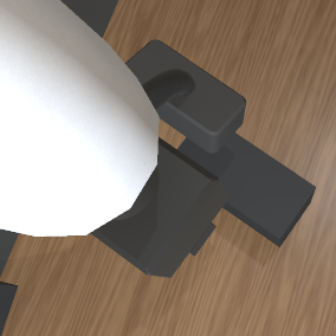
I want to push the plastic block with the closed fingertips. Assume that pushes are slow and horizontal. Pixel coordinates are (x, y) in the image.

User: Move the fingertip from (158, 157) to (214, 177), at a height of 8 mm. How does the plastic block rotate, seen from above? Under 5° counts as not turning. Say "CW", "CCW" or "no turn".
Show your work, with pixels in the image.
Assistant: In the image, it goes mostly right.
The center of mass is at (244, 183). Projected to the push's height, it's at (246, 190).
The push's line passes through the center of mass.
Pushing right, through the center of mass, slides it with almost no turn.
Answer: no turn
